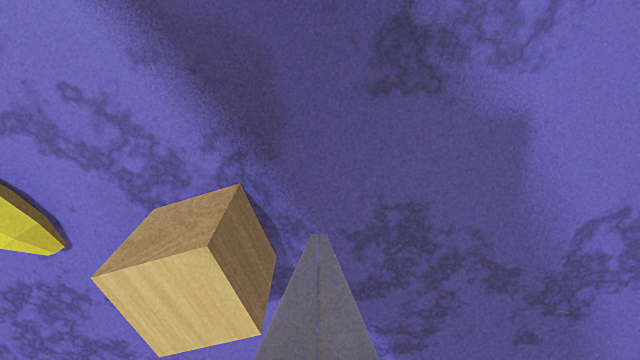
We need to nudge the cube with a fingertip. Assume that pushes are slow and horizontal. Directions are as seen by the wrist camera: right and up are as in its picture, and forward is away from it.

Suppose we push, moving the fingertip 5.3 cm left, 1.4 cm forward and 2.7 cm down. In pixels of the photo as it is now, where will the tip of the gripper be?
(210, 287)

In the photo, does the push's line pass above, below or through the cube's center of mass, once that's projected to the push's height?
Through it

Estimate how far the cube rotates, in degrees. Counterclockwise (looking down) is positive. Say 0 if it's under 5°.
0
